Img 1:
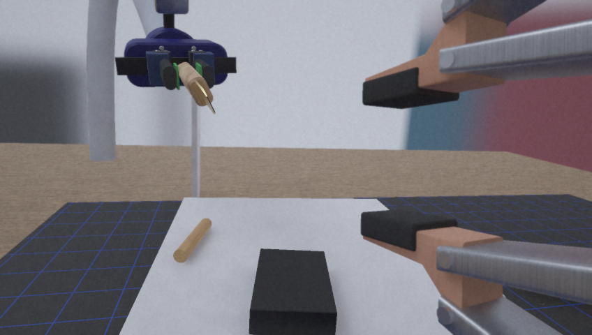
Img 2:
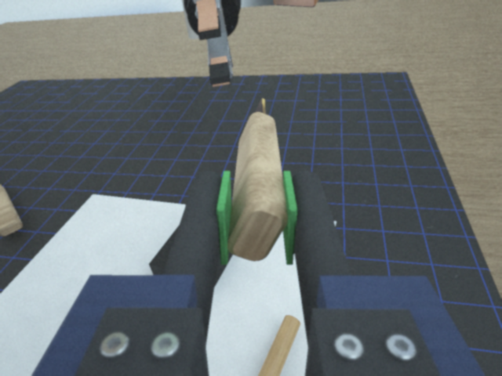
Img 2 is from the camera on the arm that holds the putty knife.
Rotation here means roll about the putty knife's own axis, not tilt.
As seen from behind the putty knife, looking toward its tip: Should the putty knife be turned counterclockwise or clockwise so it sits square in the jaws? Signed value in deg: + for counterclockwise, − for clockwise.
24

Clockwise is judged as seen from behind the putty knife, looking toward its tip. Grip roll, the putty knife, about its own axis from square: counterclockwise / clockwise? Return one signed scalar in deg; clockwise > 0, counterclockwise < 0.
24

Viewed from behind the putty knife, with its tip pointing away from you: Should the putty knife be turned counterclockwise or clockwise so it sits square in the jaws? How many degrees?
24° counterclockwise

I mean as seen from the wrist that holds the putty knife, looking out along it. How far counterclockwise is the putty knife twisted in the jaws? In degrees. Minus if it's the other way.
-24
